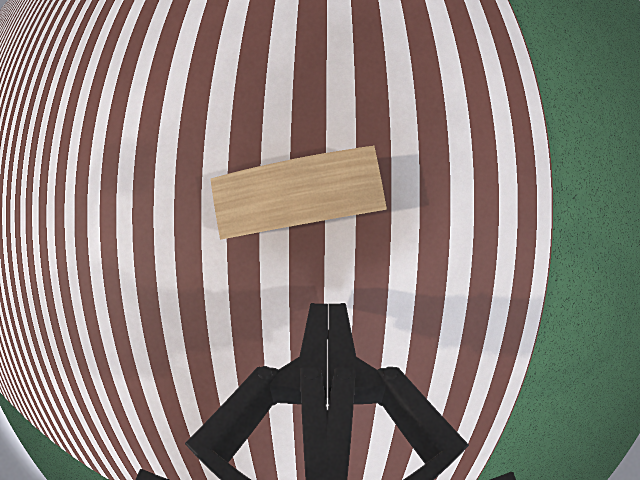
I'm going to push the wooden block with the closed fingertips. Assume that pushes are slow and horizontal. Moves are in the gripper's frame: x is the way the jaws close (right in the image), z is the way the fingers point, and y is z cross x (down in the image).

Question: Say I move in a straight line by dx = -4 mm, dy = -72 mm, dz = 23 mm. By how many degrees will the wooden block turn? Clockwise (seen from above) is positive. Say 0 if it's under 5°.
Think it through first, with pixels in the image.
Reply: The push goes from [328, 312] to [317, 145].
In the image, it goes mostly up.
The center of mass is at [298, 194].
The push's line passes right of the center of mass.
Pushing up, right of the center of mass, turns it counterclockwise.
Answer: -45
